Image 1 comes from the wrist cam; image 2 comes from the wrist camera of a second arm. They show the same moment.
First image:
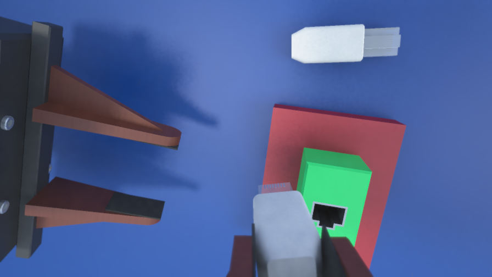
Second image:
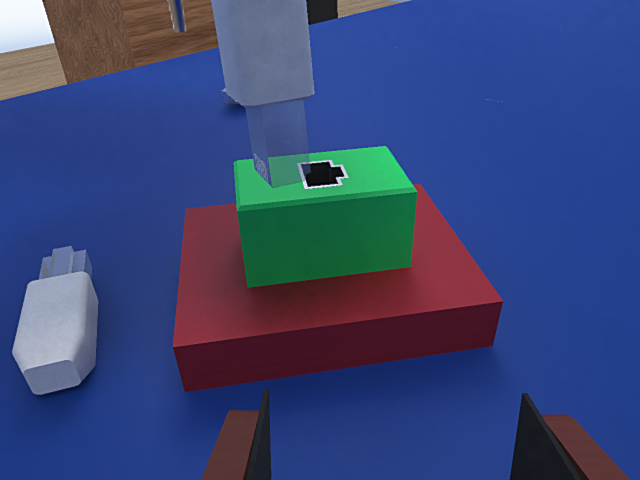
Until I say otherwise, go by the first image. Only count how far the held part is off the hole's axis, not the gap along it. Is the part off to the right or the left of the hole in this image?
The left
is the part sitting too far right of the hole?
no
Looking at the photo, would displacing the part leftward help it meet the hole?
No
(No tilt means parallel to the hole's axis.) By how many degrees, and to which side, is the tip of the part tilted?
8° to the left
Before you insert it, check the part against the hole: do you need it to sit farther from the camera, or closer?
Farther
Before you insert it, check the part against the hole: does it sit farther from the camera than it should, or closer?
Closer
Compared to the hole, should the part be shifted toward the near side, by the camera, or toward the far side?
Toward the far side, 16.6 mm.
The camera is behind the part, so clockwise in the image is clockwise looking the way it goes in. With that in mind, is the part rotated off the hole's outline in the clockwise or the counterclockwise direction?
It's rotated off in the counterclockwise direction.
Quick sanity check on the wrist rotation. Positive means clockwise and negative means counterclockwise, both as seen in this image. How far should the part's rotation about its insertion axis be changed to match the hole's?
13°
